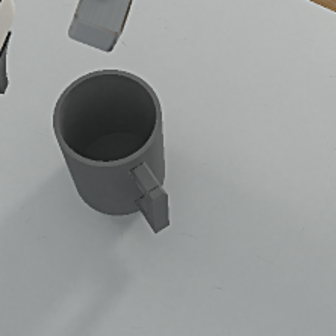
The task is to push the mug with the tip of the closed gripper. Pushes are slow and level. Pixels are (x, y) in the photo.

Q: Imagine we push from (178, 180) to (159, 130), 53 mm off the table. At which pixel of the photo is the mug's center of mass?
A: (119, 156)

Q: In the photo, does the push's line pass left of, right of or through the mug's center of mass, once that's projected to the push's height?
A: Right of it

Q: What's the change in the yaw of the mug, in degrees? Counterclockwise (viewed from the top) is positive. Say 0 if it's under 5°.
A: 36
